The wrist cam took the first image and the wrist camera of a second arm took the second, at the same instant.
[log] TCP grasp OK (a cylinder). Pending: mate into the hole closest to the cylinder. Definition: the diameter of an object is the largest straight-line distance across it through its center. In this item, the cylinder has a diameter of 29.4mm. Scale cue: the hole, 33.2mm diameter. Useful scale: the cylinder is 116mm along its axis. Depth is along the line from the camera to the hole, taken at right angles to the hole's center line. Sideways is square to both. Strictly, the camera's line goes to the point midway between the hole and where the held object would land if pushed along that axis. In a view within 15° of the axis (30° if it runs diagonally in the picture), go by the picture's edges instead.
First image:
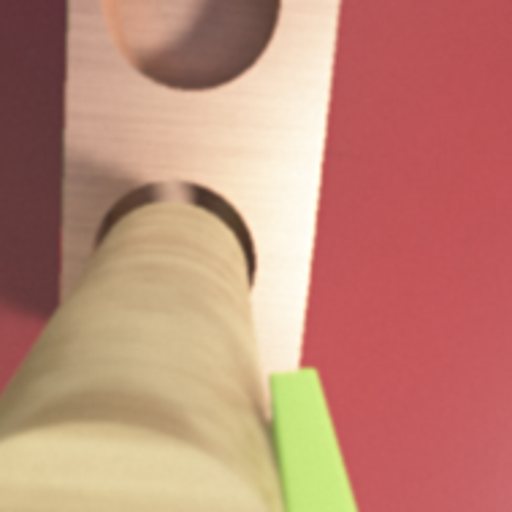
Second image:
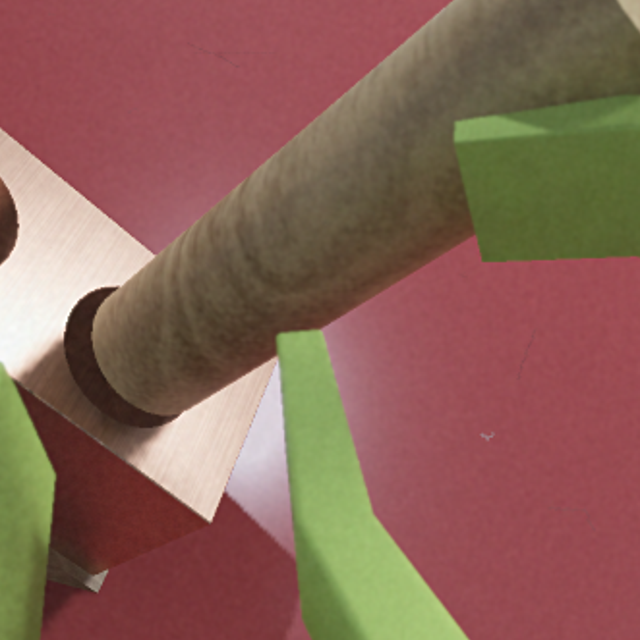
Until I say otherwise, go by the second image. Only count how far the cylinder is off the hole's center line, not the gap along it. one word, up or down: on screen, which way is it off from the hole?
down
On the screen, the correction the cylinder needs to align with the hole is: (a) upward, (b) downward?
(a) upward
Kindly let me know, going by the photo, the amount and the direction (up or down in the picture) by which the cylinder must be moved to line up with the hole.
Up, 1.7 mm
